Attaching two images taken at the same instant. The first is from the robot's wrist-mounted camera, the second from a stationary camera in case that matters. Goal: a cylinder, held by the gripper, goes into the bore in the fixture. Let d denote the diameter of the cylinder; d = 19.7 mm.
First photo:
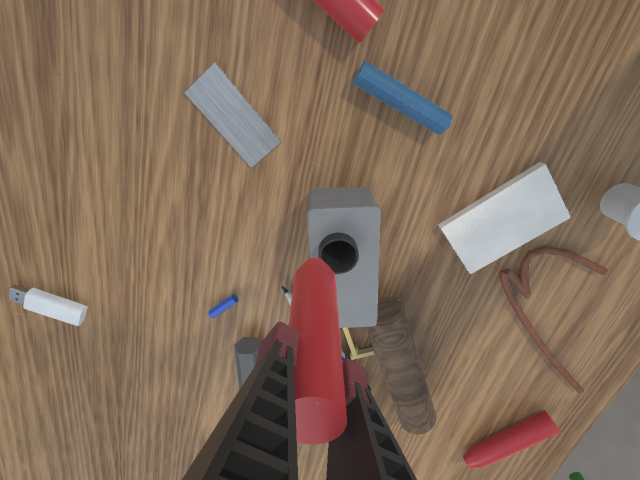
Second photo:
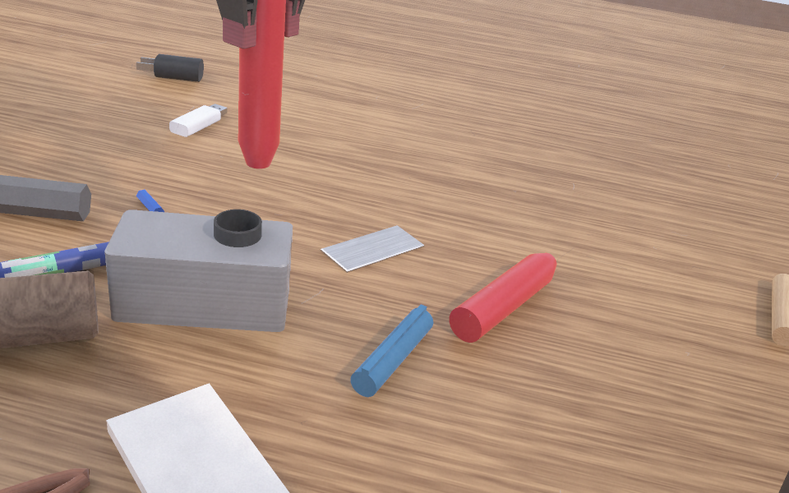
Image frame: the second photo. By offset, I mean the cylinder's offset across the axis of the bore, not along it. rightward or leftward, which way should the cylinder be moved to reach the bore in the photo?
leftward
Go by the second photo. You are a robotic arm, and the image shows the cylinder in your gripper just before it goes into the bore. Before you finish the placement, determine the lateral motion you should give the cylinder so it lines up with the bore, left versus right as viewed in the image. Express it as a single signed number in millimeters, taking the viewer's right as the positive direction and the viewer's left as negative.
-9.2 mm
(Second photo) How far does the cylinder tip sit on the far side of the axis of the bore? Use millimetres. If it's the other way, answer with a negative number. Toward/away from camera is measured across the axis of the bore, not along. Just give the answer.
12.2
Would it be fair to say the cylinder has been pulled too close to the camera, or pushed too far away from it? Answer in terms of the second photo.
pushed
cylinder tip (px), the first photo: (314, 267)
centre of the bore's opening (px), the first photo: (338, 256)
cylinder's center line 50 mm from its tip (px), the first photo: (313, 333)
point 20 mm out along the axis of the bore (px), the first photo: (340, 274)
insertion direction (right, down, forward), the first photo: [0.00, -0.43, 0.90]
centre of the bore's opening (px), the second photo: (237, 220)
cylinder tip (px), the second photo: (258, 163)
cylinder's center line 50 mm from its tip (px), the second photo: (261, 63)
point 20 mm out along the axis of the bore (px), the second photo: (238, 184)
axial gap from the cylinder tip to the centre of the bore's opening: 25.5 mm
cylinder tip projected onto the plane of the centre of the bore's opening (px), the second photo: (257, 208)
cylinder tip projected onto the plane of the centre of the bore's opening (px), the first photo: (315, 245)
